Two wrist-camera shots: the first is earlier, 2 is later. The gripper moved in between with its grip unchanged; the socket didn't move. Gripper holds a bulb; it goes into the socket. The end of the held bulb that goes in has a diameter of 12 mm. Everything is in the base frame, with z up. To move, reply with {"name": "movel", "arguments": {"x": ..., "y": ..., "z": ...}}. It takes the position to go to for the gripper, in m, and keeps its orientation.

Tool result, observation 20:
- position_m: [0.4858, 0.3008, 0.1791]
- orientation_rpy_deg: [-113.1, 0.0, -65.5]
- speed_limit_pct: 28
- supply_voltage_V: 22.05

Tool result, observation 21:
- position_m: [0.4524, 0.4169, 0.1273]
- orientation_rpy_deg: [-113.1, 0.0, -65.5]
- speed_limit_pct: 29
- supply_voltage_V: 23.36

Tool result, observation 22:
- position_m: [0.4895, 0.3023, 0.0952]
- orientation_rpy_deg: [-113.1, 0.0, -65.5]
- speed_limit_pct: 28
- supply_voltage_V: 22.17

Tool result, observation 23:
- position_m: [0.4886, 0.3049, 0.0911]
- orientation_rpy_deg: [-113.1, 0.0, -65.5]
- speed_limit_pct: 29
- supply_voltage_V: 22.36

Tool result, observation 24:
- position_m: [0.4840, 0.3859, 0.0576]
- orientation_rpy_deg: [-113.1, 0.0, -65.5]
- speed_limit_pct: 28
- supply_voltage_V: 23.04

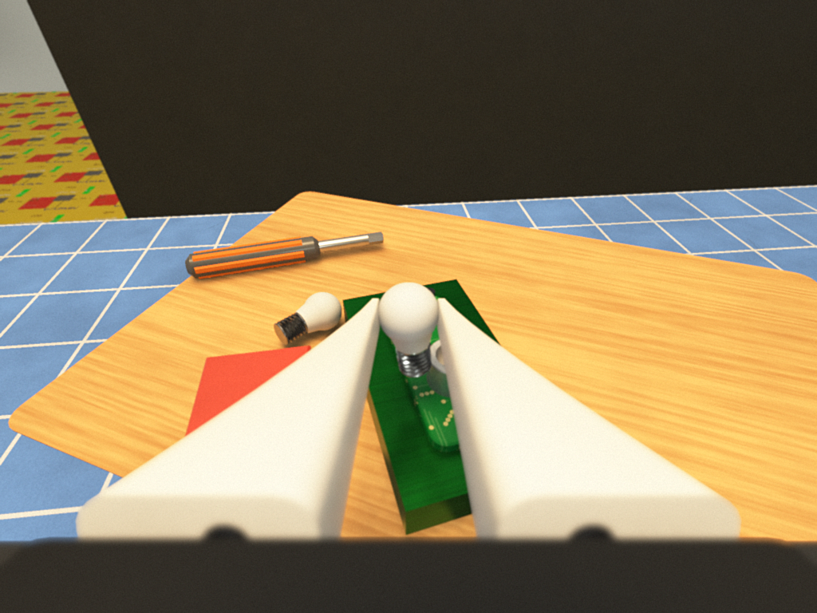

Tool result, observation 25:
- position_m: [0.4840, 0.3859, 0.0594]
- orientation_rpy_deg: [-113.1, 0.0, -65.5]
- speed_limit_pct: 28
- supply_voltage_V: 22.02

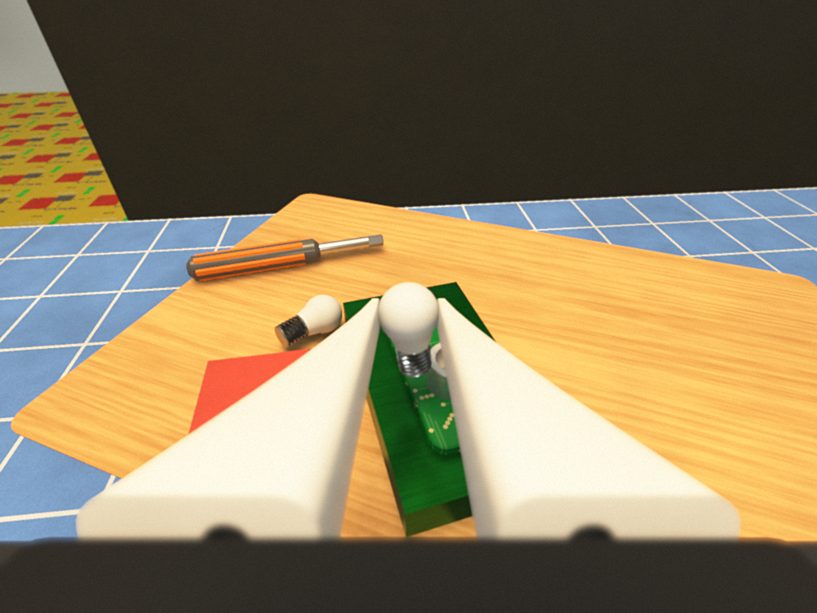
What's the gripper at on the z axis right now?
0.0594
